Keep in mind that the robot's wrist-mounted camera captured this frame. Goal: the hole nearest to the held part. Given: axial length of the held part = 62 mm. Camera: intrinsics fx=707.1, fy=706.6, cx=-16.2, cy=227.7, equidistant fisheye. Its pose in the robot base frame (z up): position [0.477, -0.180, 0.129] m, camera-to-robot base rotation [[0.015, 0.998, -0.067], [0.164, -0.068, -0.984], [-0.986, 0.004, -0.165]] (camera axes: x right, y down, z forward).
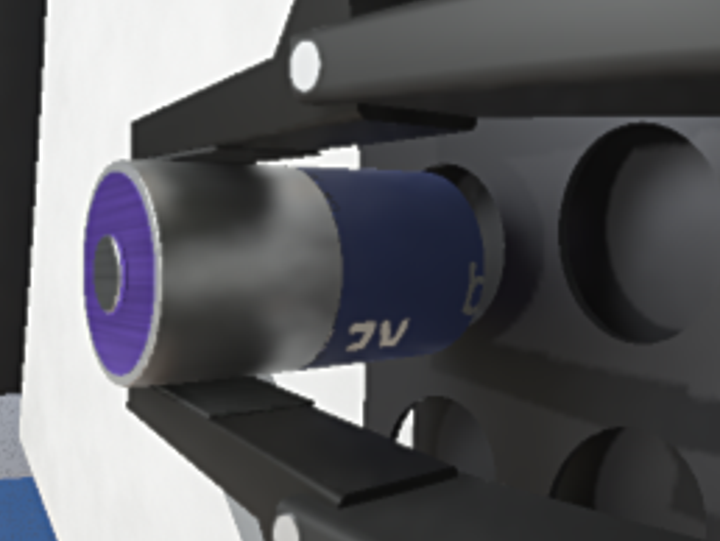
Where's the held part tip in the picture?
(420, 263)
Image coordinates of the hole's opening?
(442, 248)
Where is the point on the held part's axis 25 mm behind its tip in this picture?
(315, 267)
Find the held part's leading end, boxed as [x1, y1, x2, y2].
[365, 172, 485, 353]
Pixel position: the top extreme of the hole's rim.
(438, 164)
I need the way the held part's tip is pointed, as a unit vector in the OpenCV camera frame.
[0.99, 0.00, 0.16]
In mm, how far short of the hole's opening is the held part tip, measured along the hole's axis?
13.5 mm
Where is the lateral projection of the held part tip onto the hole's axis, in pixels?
(396, 249)
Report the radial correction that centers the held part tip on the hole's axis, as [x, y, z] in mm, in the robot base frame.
[-2.8, -6.8, 0.0]
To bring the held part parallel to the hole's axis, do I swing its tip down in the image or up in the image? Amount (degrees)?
0.0°
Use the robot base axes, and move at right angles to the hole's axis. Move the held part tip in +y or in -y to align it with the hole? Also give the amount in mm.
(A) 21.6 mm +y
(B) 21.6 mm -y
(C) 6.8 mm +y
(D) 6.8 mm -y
D
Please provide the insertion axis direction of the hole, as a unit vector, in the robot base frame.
[0.00, 0.00, -1.00]
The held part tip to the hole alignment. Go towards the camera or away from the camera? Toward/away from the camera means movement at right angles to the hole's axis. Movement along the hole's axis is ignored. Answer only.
away
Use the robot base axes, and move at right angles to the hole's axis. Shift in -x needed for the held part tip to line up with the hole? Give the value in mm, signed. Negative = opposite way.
+2.8
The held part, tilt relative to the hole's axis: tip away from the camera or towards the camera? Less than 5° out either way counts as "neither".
neither
